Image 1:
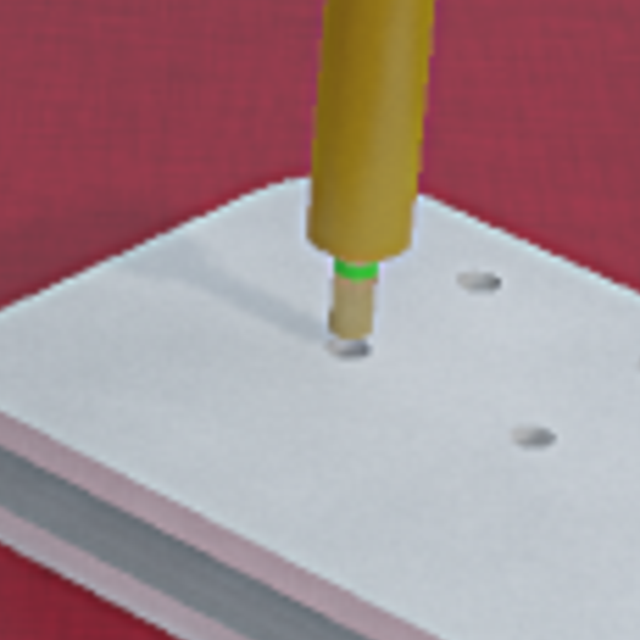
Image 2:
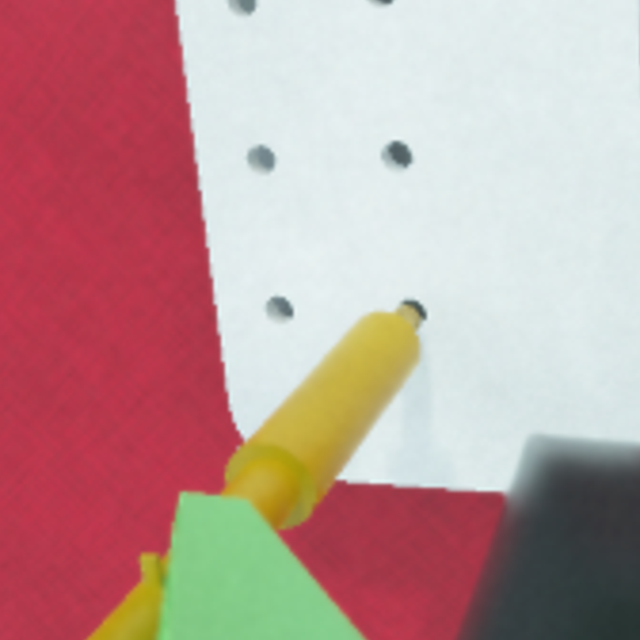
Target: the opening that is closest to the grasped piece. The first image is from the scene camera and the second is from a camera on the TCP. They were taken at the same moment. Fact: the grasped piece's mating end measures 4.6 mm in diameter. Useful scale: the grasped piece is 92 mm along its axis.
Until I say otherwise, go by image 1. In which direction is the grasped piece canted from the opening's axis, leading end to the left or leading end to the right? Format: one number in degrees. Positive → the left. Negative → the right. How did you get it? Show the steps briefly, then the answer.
Leading end at [350, 329]
30 mm back along its center line: [373, 69]
If it were straight, that would be at [374, 69]
The difference has a component of 0.6 px to the left
At about 9.97 px/mm, that's 0.6 / 9.97 = 0.1 mm
Its back end leans asin(0.1 / 30) = 0° that way
Answer: 0
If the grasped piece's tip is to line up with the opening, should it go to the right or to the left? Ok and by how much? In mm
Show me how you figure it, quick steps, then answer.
Leading end at [350, 329], opening at [348, 348]
Gap along the axis ≈ 2.2 mm
Pushed straight in, it lands at [348, 348]
Its miss has a component of 0.4 px to the right
Scale that way ≈ 9.69 px/mm
Offset = 0.4 / 9.69 = 0.0 mm
Answer: 0.0 mm
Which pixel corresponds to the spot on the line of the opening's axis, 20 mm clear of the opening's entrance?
[363, 176]
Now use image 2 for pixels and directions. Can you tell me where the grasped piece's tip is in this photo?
[406, 319]
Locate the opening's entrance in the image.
[410, 314]
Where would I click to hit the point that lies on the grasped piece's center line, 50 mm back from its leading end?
[279, 475]
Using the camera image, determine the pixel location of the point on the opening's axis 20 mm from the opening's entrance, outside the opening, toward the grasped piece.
[368, 366]
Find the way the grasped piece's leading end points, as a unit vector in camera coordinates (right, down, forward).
[0.41, -0.26, 0.88]
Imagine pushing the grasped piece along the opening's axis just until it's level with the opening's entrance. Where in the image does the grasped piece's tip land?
[410, 314]
